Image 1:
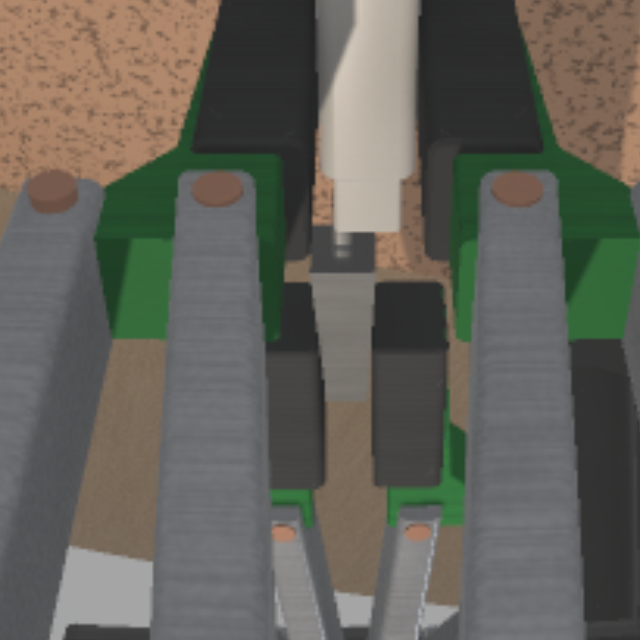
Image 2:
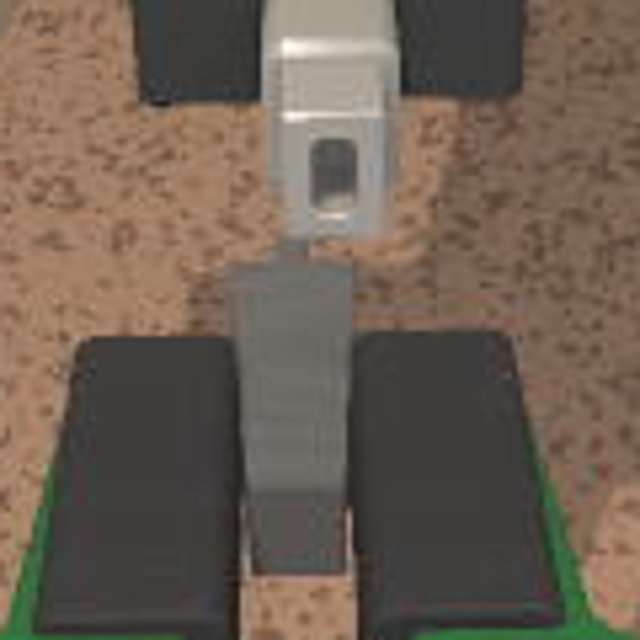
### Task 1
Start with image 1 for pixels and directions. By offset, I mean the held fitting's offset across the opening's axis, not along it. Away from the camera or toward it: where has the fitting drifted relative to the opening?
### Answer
Away from it

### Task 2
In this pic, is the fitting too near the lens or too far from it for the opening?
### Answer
Too far

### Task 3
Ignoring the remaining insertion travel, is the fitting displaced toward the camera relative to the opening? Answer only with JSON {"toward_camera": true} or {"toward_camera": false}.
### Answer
{"toward_camera": false}

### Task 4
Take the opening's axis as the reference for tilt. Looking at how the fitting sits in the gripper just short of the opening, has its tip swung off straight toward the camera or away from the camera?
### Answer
Its tip has swung 3° away from the camera.

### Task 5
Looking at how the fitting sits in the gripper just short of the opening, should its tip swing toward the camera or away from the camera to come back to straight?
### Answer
Its tip should swing 3° toward the camera.

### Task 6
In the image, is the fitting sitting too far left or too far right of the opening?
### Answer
Left

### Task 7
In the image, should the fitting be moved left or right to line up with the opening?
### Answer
Right
